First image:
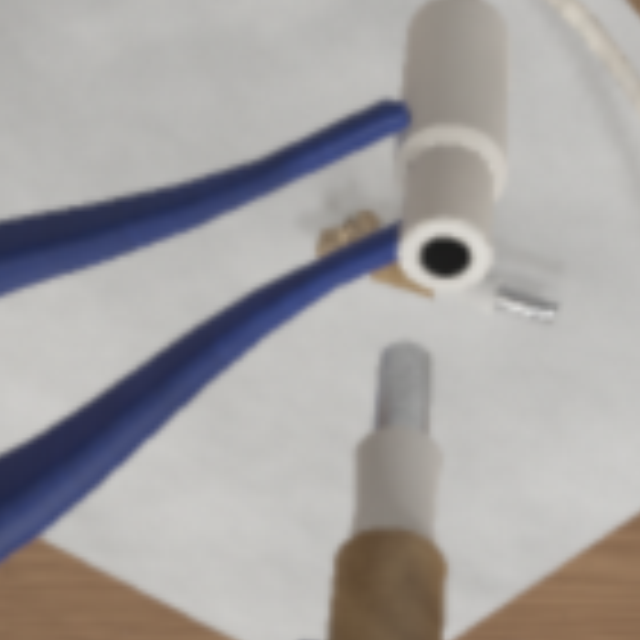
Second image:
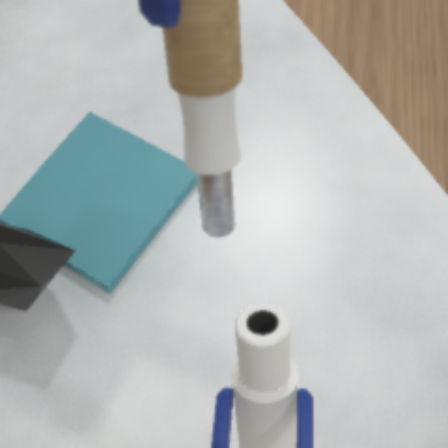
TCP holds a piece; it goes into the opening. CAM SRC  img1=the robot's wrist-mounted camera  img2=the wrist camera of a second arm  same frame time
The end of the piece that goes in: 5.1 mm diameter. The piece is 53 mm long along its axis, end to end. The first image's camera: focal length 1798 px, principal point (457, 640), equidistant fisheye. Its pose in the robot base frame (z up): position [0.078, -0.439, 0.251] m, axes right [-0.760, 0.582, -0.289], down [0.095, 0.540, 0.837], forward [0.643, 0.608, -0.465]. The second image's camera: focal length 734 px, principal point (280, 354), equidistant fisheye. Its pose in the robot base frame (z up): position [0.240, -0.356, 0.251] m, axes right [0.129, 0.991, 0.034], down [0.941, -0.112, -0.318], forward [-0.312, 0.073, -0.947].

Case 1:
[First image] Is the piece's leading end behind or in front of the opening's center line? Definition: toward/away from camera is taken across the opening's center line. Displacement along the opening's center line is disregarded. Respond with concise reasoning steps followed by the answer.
The first image: tip at (406, 360), opening at (445, 257)
The second image: tip at (219, 226), opening at (262, 322)
Let g be the gap along the axis, d the offset away from the first image's camera, and s the offset to the right in the first image
s ≈ -3.1 mm
In the first image it looks 9.9 mm out along the axis: 0.61 g + 0.79 d + 0.01 s = 9.9
In the second image it looks 14.8 mm out along the axis: 0.64 g - 0.44 d + 0.63 s = 14.8
Solving: g = 22.7 mm, d = -5.0 mm
Answer: In front
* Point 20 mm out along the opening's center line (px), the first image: (437, 383)
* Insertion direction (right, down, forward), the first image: [0.03, -0.76, 0.65]
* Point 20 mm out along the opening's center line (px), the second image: (258, 239)
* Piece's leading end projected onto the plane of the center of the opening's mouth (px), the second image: (228, 323)
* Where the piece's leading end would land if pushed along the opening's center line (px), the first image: (417, 216)
